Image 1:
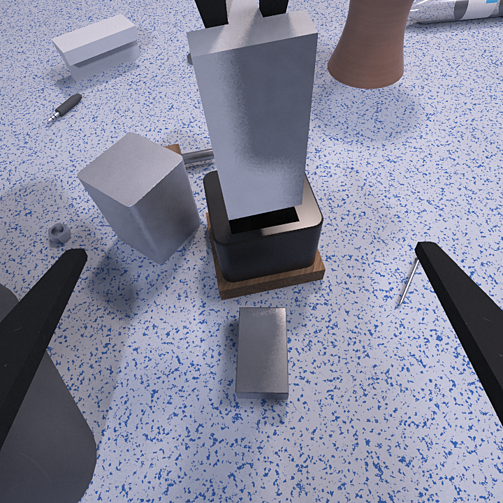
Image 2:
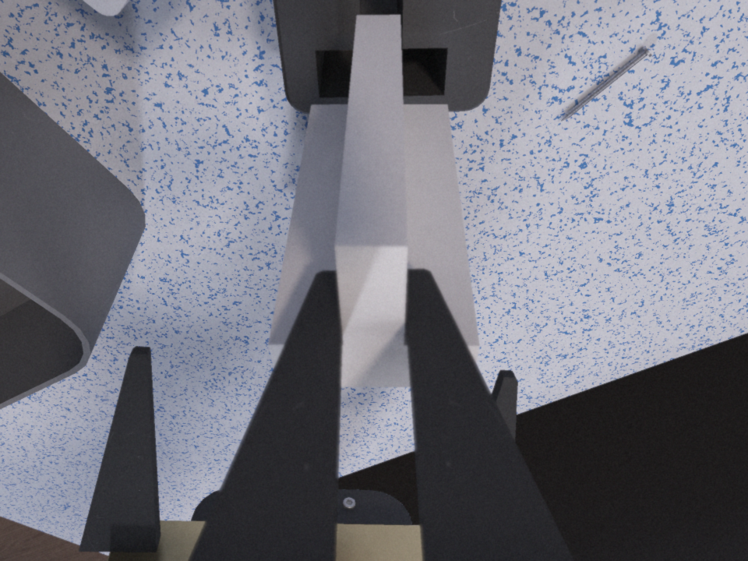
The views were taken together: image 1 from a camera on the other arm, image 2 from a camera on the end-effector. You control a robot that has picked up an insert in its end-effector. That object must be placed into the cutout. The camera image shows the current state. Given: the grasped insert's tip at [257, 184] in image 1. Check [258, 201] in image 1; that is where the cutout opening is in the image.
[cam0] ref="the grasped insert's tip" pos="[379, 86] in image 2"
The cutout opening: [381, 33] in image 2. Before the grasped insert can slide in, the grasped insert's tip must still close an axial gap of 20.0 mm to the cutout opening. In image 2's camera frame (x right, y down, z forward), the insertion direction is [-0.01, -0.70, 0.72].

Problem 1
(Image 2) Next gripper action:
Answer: Tilt the insert's tail end 2 deg right and 2 deg towards the camera, pivoting on its tip. Move the insert 1 mm right and 6 mm towards the camera. Then slide it straight in.
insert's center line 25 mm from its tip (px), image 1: [254, 146]
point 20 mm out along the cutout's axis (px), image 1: [257, 175]
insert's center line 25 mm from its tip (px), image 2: [377, 142]
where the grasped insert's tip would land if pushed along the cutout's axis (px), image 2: [377, 53]
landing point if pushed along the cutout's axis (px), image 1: [258, 209]
